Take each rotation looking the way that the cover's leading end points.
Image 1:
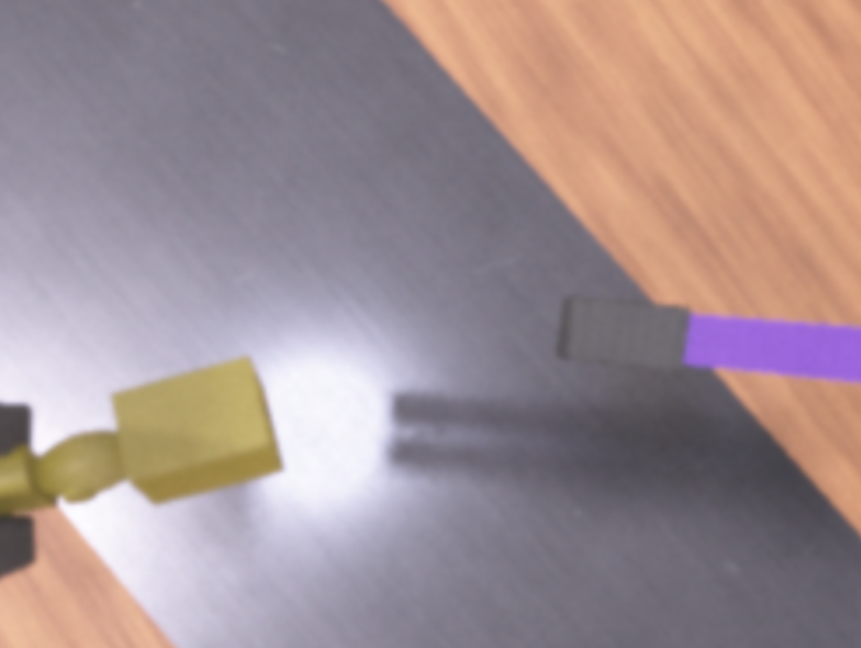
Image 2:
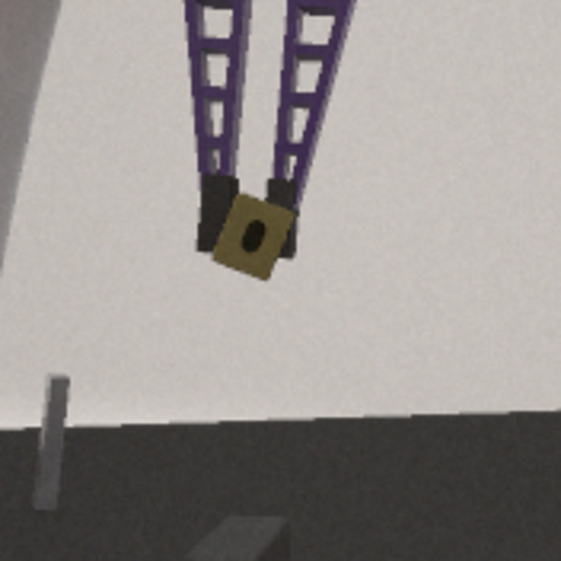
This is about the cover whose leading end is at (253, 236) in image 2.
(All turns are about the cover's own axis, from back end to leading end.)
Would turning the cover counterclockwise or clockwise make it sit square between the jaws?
clockwise
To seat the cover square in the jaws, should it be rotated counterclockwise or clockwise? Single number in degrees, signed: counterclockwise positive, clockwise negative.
-16.7
